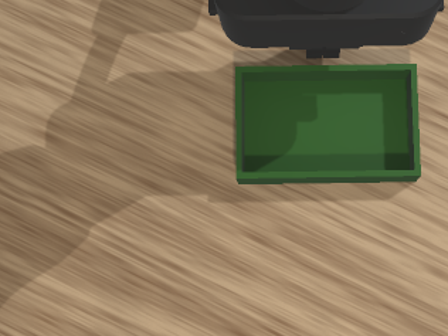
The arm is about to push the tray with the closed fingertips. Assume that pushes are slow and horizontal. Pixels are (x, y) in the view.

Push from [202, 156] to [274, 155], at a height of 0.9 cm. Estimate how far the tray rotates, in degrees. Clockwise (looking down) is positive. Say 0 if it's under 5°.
-6

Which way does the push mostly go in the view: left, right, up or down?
right
